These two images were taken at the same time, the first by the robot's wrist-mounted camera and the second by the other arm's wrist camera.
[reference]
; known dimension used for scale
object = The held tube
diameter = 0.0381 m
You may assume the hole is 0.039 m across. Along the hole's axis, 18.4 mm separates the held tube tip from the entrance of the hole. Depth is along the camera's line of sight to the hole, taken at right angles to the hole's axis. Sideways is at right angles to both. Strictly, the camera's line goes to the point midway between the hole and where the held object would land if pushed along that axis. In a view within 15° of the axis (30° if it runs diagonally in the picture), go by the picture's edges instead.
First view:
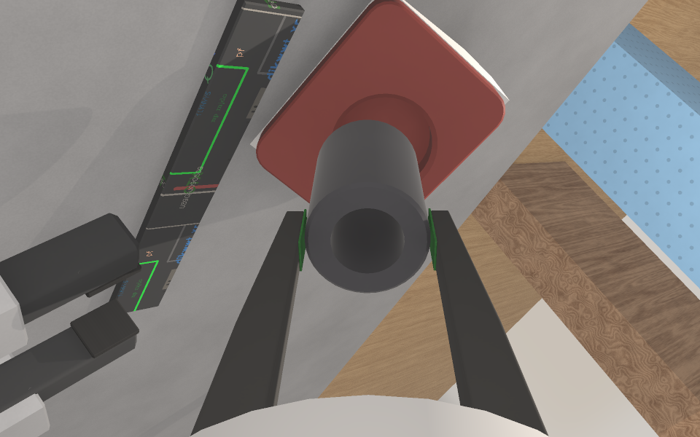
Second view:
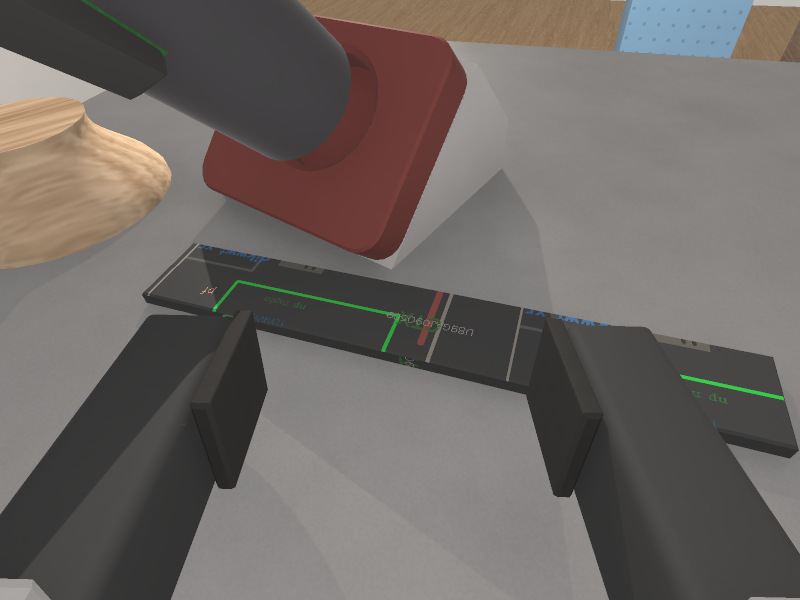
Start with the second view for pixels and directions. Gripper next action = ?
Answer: Shift the held tube 2 mm up in the image and 7 mm farther from the camera. Then push it straight in.

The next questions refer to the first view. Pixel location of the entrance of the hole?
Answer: (384,146)

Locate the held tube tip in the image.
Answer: (367,168)

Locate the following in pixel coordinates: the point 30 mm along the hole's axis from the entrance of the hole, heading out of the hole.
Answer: (387,174)

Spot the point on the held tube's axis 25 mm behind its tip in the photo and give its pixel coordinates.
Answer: (367,195)

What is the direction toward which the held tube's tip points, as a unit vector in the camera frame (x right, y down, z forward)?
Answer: [0.01, -0.45, 0.89]

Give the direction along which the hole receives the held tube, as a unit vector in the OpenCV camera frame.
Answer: [0.00, -0.44, 0.90]

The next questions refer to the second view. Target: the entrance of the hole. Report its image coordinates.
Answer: (320,106)

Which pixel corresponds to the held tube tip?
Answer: (293,95)

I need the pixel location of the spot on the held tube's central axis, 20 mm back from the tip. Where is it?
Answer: (242,57)

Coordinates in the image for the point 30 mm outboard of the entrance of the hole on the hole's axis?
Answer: (254,55)

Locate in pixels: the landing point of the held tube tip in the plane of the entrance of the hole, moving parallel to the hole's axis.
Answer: (330,122)

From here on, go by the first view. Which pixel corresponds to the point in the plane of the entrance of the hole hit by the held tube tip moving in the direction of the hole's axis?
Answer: (366,151)
